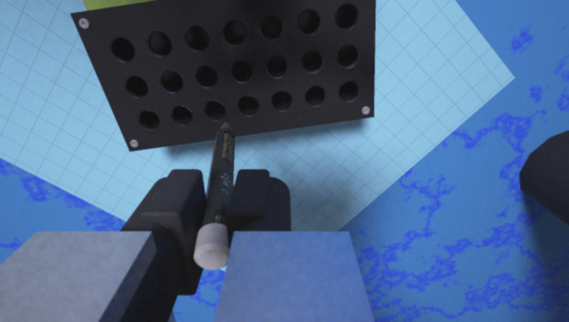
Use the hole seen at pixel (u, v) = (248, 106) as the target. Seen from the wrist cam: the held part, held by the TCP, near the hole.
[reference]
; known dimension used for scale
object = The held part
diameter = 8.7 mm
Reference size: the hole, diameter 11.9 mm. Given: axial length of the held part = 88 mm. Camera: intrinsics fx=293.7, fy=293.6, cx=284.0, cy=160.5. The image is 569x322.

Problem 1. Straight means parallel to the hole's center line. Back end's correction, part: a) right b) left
b
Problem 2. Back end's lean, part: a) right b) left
a
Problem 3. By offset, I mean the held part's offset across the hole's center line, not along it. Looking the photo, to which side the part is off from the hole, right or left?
Left
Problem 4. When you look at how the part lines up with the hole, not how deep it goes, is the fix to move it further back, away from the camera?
Yes
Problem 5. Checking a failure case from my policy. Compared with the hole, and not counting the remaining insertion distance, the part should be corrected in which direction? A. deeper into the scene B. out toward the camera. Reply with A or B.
A
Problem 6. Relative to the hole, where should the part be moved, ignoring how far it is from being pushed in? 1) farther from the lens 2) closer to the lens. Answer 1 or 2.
1
